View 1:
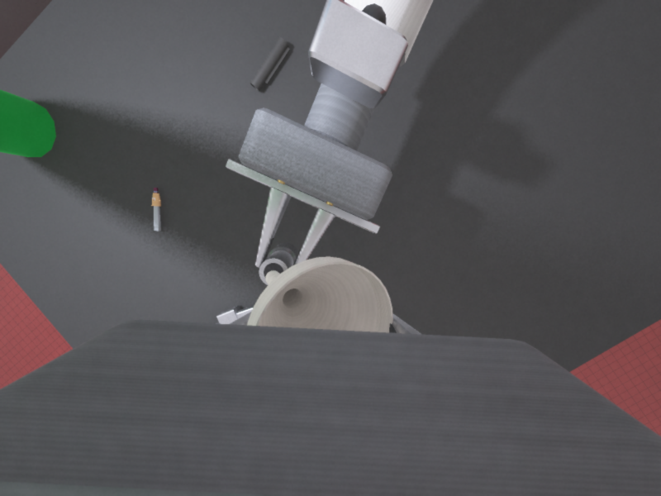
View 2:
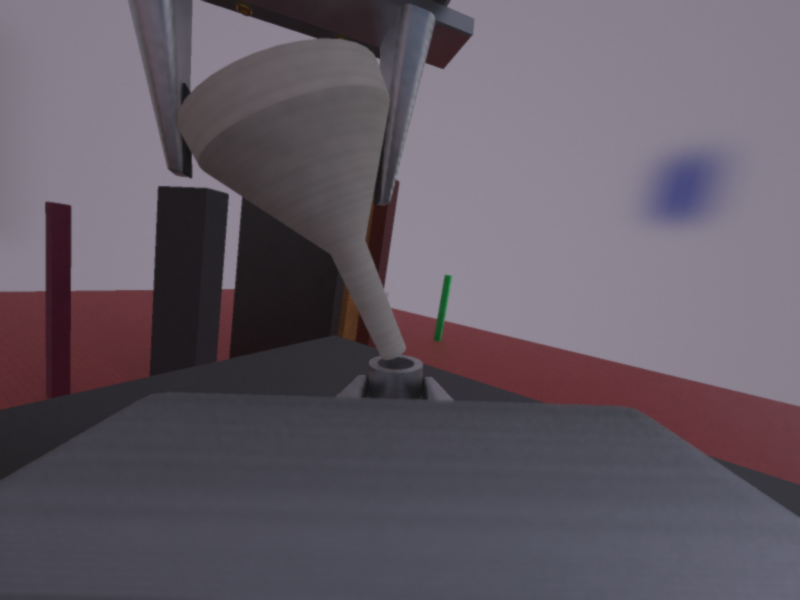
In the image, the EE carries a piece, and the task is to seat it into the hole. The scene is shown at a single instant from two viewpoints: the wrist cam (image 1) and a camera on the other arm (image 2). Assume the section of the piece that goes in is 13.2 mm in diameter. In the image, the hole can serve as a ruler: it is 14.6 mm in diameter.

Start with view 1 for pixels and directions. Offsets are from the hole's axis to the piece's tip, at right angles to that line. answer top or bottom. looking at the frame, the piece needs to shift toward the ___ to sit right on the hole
top
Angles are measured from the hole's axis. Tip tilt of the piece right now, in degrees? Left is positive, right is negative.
+25.2°
